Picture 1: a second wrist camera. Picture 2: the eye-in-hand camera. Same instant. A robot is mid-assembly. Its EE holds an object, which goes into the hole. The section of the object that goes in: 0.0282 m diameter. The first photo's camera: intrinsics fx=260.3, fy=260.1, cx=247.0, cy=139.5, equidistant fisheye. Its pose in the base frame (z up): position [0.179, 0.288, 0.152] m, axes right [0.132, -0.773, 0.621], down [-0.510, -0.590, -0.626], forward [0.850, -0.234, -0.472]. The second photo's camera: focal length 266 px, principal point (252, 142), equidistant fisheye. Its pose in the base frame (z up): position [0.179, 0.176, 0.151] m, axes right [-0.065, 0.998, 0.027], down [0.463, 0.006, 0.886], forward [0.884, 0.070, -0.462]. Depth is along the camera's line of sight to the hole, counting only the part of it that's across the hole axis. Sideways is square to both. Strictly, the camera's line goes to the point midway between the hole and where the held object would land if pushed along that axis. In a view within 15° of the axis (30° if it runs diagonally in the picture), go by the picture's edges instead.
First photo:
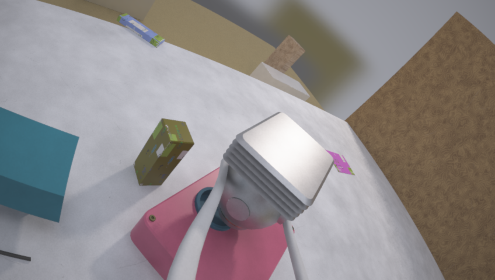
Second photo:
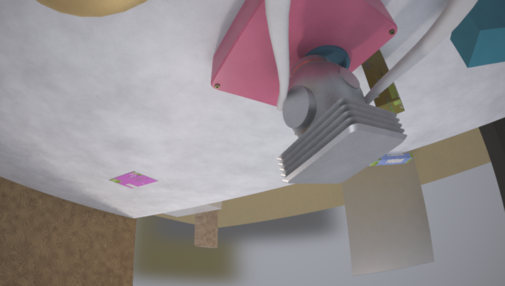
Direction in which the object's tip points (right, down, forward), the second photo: [-0.17, -0.85, 0.49]
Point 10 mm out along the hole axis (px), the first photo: (226, 200)
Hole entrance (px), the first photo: (217, 207)
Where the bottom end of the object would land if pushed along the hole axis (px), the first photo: (232, 215)
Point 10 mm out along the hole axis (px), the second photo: (329, 77)
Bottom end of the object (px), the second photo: (310, 70)
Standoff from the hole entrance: 4 mm
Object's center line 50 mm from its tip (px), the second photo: (336, 135)
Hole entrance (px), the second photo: (326, 66)
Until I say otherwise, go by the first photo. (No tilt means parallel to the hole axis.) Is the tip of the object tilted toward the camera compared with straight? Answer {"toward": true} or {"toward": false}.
{"toward": false}
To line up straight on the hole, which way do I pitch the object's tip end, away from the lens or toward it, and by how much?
Toward the lens, 6.1°
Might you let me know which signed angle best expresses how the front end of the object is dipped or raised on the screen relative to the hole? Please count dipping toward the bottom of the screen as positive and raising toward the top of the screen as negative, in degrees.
+6.1°
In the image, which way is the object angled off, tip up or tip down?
Tip down
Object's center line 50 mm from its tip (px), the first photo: (277, 168)
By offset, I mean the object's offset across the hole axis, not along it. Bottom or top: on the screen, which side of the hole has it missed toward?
bottom
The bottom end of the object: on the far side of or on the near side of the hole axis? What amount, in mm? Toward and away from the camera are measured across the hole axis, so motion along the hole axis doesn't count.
Far side, 6 mm
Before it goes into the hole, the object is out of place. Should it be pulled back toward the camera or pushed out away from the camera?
Pulled back
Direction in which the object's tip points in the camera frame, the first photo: [-0.50, 0.68, 0.54]
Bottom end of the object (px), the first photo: (235, 213)
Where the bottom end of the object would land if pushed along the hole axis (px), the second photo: (309, 65)
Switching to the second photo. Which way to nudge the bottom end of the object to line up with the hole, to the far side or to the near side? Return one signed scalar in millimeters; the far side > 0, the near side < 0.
5
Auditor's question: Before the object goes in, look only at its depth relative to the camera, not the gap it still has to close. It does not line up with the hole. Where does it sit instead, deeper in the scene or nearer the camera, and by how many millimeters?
Nearer the camera, 5 mm
